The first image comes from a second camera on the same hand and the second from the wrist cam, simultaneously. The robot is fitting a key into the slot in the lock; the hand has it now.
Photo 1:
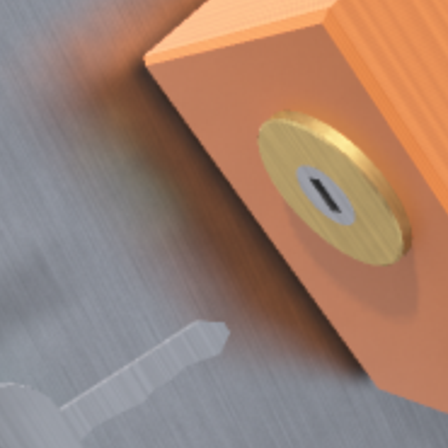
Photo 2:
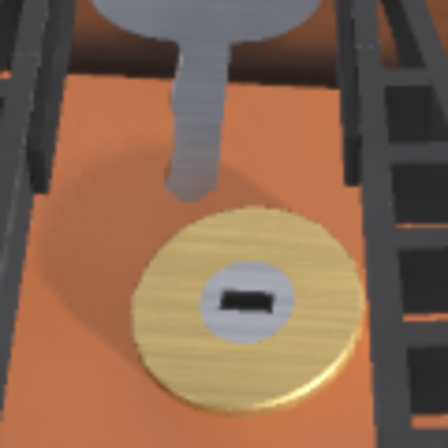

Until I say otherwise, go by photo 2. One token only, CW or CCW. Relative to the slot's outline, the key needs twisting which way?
CW
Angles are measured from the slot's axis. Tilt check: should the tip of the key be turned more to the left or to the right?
right
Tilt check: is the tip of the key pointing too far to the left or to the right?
left
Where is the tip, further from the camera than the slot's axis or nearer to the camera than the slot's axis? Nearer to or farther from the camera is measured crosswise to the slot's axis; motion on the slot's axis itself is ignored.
Nearer
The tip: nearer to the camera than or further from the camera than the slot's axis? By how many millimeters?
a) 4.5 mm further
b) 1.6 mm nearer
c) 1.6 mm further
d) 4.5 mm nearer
b
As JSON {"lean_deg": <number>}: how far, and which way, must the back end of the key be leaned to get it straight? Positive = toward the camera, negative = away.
{"lean_deg": -2.4}
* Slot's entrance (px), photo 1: [325, 195]
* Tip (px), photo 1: [224, 327]
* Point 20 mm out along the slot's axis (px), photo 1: [229, 278]
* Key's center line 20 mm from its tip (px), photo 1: [116, 396]
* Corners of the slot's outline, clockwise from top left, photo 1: [308, 178], [318, 178], [342, 212], [332, 211]
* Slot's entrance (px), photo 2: [247, 301]
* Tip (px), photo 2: [188, 194]
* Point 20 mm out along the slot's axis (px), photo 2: [233, 207]
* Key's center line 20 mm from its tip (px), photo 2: [197, 83]
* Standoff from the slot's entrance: 26.1 mm
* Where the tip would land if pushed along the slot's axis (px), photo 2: [210, 319]
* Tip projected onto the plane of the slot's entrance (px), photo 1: [350, 217]
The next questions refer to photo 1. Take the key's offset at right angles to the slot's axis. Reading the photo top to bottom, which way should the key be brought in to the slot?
Toward the top
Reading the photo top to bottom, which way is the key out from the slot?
Toward the bottom
